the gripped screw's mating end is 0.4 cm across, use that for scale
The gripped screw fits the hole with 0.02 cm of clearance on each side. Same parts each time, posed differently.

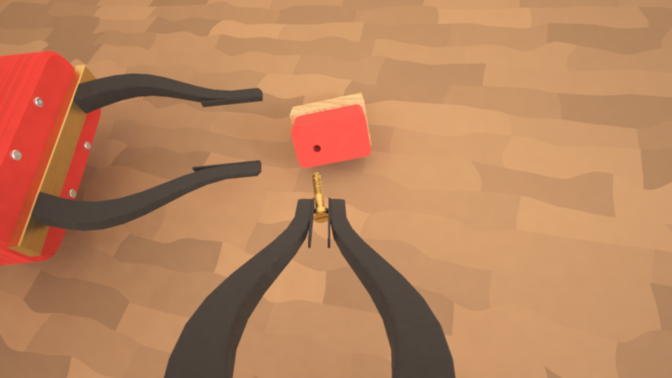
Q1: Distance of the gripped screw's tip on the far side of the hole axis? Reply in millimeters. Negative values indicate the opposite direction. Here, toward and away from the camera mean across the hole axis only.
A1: 4.3
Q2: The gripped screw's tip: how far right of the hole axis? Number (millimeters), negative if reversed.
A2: 0.8
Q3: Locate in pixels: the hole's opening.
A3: (316, 148)

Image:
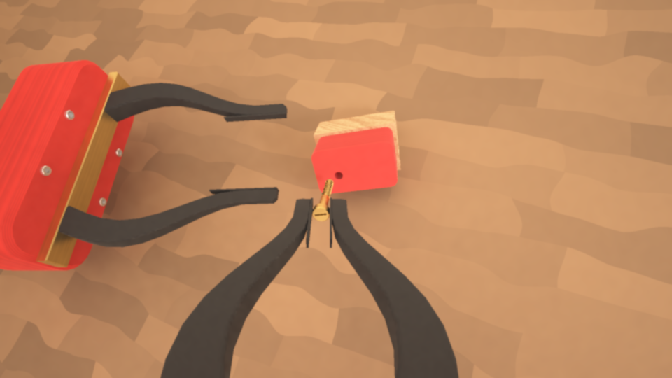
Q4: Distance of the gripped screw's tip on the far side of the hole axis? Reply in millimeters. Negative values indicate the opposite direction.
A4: 1.4
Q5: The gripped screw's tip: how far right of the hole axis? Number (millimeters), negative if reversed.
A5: -3.5
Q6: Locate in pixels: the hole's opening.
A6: (338, 175)

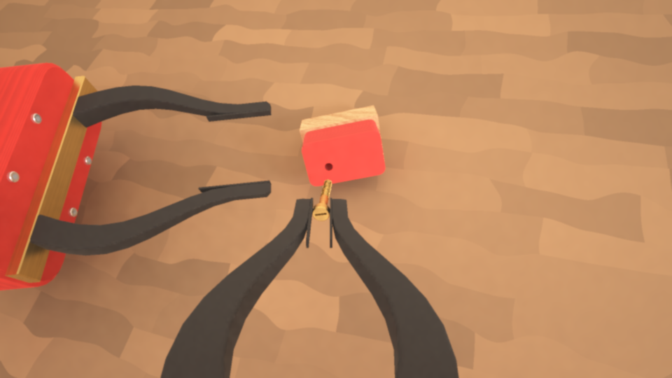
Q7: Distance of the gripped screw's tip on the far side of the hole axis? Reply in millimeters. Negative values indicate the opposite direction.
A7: 3.3
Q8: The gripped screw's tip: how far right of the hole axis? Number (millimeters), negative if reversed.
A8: -0.3
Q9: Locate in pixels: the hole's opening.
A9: (328, 166)

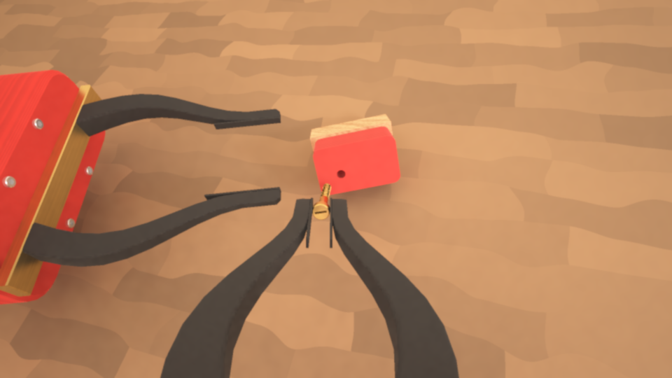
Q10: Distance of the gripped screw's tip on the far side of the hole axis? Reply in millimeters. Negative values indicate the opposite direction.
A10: 5.7
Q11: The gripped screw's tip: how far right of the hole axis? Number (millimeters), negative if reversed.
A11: -7.0
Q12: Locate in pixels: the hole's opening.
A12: (341, 174)

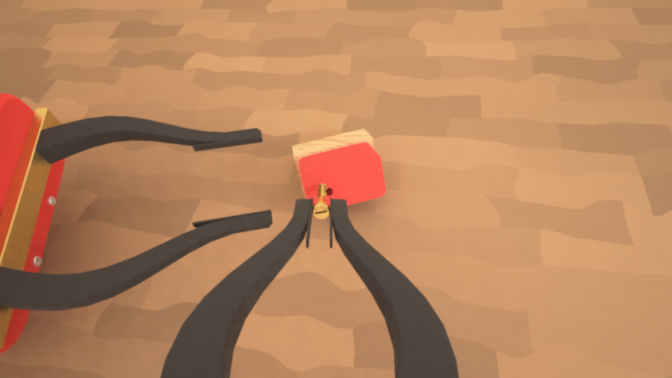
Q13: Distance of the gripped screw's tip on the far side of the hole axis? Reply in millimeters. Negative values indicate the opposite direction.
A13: -3.9
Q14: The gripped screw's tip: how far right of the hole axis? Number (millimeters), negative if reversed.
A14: -2.4
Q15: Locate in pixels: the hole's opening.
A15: (329, 192)

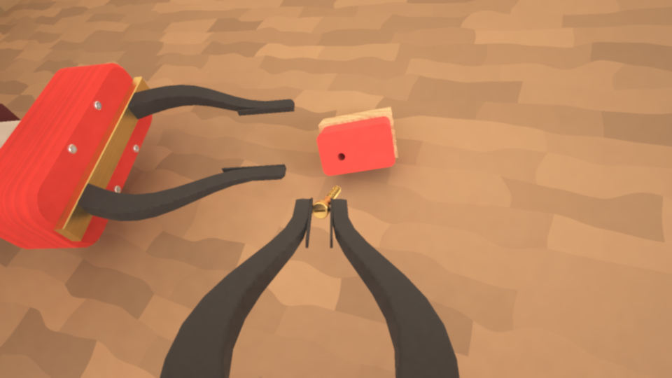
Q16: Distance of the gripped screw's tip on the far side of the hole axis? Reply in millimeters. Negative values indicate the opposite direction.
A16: 8.3
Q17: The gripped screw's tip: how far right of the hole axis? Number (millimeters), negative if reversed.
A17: 3.7
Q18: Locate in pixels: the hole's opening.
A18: (341, 156)

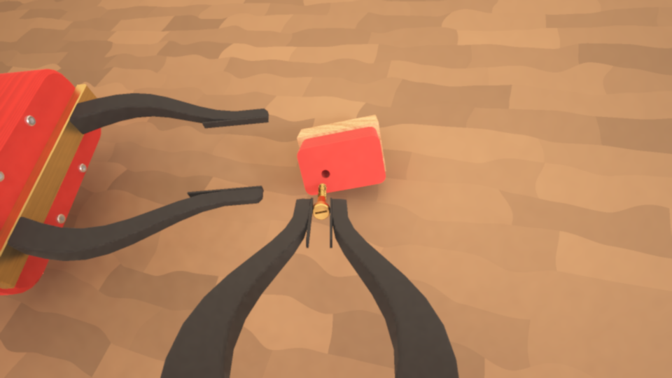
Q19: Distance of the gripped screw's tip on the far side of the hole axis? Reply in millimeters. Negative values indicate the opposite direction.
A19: 6.8
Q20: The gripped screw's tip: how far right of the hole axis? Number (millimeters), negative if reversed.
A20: -0.5
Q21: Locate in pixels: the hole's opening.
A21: (325, 174)

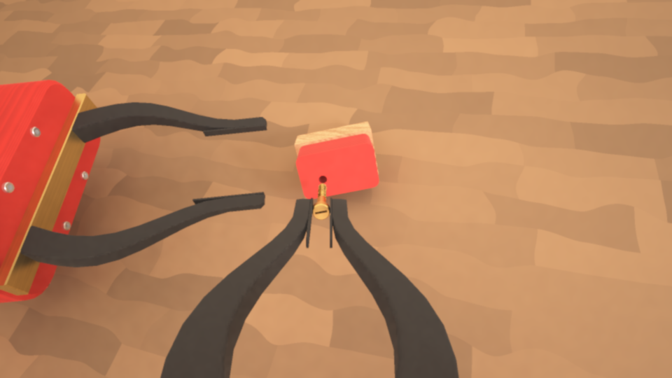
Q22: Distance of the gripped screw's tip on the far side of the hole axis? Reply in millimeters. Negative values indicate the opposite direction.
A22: 0.0
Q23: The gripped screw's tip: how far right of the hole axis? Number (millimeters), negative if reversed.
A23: 0.0
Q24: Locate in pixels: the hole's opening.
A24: (322, 179)
